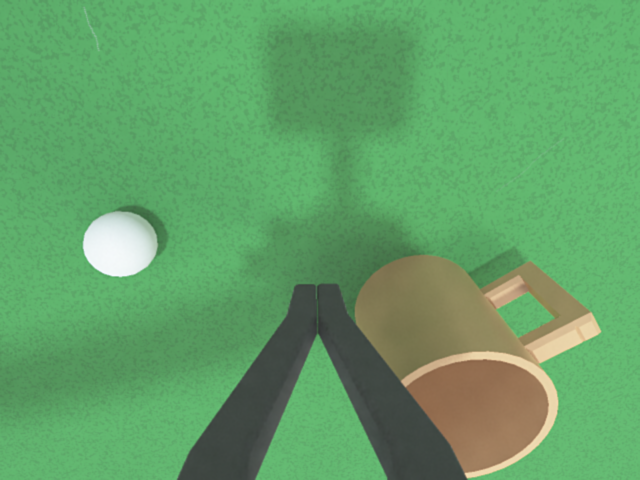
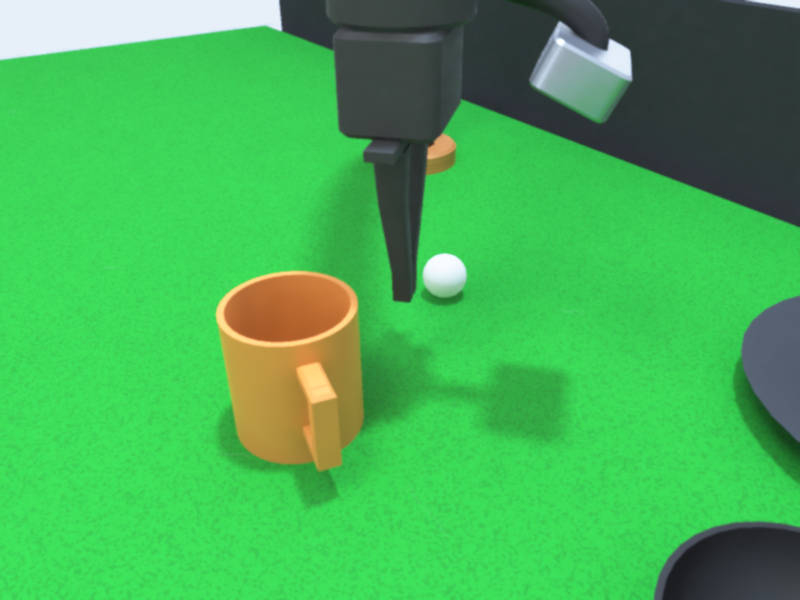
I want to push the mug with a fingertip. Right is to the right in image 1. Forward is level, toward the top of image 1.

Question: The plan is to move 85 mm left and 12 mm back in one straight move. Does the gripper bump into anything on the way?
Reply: No.

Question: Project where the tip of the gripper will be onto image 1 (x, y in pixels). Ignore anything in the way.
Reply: (109, 322)

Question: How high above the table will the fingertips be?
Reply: 56 mm

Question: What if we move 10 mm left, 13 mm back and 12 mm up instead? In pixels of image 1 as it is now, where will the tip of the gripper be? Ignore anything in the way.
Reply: (291, 341)

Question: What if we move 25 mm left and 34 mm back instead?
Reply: (261, 361)

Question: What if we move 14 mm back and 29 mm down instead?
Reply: (316, 285)
